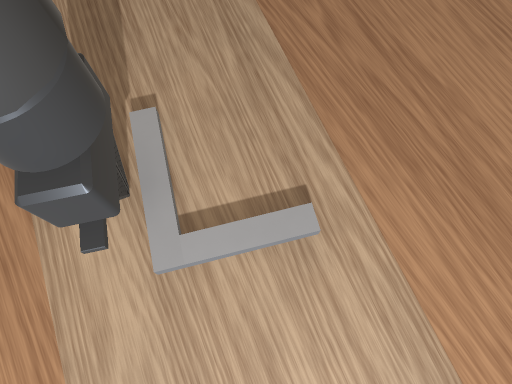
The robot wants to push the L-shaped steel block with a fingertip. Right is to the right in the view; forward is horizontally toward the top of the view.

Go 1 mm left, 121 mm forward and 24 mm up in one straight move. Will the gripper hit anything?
No.
